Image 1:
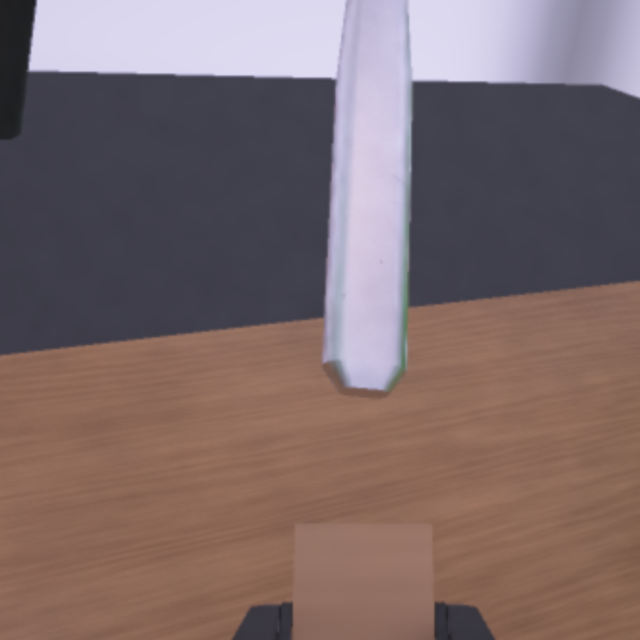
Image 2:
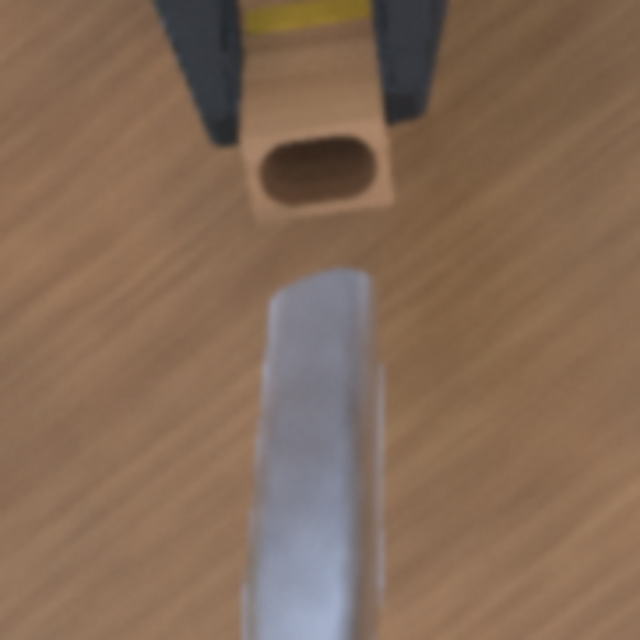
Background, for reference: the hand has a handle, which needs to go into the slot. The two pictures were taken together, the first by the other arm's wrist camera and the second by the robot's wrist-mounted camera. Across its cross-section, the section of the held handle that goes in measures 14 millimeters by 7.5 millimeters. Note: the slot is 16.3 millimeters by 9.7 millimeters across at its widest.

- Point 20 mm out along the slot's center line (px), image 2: (320, 241)
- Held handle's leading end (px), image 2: (325, 287)
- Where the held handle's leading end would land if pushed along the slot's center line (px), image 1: (363, 539)
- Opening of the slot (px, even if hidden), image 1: (363, 533)
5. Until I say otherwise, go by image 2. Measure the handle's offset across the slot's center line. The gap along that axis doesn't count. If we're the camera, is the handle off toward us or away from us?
away from us
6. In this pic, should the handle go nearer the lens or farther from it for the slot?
Nearer
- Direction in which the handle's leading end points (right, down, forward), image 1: [-0.03, 0.95, -0.32]
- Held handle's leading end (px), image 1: (363, 392)
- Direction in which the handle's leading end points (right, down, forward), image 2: [0.03, -0.59, 0.81]
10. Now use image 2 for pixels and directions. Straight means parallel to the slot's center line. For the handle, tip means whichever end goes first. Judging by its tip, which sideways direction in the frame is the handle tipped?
Right
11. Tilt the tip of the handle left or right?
Left
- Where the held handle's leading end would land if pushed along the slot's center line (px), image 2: (322, 200)
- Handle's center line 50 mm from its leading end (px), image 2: (315, 521)
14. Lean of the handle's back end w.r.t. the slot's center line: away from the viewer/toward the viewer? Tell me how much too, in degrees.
Toward, 1°
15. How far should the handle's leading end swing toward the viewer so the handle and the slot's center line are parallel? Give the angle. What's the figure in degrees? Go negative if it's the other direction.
1
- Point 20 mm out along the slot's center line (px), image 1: (363, 407)
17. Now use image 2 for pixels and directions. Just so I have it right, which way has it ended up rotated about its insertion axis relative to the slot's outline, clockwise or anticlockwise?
Anticlockwise
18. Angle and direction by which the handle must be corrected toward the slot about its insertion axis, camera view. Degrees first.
10° clockwise
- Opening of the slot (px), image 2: (318, 171)
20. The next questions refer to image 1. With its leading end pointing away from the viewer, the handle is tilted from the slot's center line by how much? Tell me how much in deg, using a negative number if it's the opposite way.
2
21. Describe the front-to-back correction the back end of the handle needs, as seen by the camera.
Leaning away from the camera
